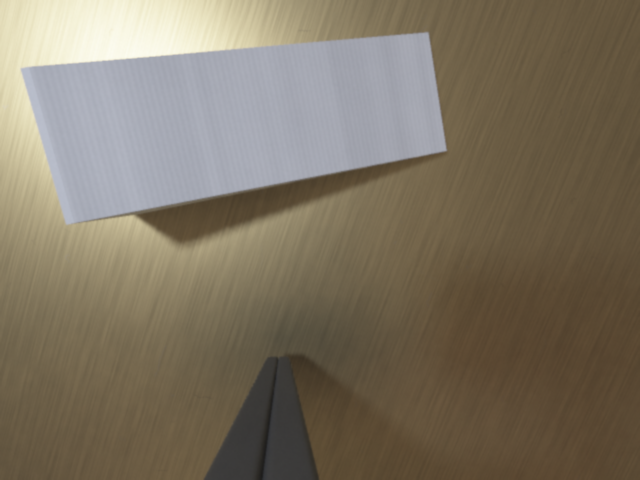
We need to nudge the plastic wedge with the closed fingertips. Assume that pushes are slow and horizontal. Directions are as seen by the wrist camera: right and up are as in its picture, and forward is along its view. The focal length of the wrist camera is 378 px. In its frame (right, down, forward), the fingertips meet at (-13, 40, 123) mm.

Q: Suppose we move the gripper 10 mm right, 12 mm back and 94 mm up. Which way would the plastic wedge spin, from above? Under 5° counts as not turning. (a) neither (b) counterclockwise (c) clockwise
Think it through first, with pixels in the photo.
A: The push goes from (278, 361) to (309, 52).
In the photo, it goes mostly up.
The center of mass is at (223, 131).
The push's line passes right of the center of mass.
Pushing up, right of the center of mass, turns it counterclockwise.
Answer: b

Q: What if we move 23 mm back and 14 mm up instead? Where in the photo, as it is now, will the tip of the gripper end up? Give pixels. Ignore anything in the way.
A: (269, 335)

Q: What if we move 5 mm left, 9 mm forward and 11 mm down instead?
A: (266, 384)
